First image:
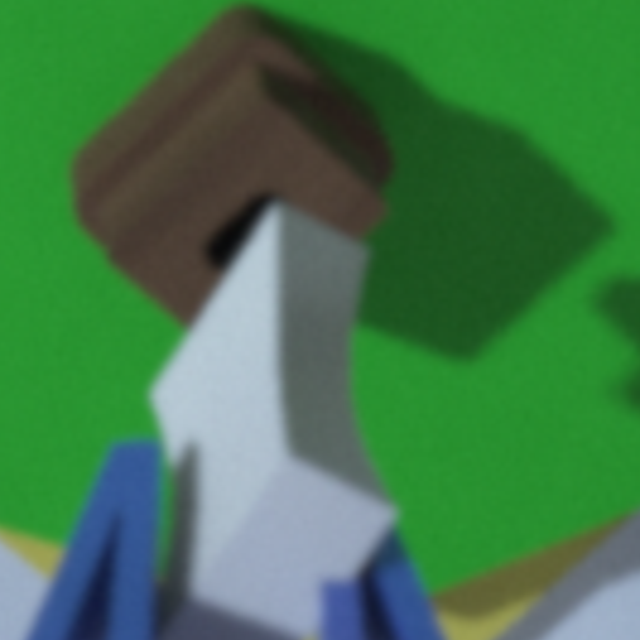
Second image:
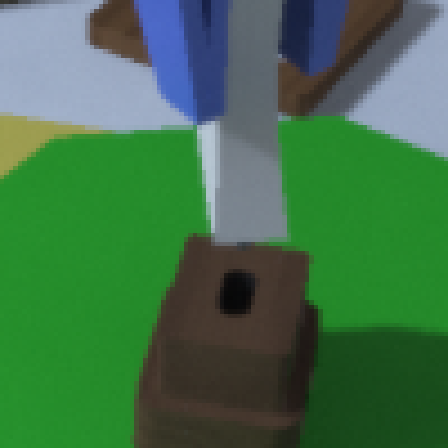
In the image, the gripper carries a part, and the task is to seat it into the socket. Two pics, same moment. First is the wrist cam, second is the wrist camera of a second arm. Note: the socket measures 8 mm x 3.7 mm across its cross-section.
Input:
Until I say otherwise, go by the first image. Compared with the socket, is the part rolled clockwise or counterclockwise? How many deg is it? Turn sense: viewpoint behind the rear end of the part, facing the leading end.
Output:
Counterclockwise, 15°

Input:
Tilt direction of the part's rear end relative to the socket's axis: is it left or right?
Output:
Left

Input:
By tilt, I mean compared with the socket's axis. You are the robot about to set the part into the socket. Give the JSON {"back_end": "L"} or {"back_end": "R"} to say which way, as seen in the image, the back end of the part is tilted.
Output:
{"back_end": "L"}

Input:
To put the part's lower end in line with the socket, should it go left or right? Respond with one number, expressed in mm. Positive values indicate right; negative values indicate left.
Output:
0.0

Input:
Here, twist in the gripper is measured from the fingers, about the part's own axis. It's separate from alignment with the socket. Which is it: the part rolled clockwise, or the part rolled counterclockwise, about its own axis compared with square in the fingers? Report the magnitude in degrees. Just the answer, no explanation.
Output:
Clockwise, 31°
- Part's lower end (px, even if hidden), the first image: (257, 275)
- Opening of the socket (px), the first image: (246, 232)
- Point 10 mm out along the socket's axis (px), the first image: (261, 292)
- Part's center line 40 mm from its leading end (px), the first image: (263, 585)
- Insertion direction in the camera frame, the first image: [-0.11, -0.35, 0.93]
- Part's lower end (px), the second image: (242, 238)
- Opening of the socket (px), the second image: (236, 292)
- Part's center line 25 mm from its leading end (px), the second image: (240, 42)
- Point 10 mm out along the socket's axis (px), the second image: (244, 217)
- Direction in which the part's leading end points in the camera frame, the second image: [0.03, 0.73, 0.69]
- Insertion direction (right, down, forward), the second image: [-0.06, 0.77, 0.64]
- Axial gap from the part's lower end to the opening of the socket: 7.3 mm
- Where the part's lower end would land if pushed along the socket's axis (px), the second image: (236, 292)
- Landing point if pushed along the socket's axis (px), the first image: (246, 232)
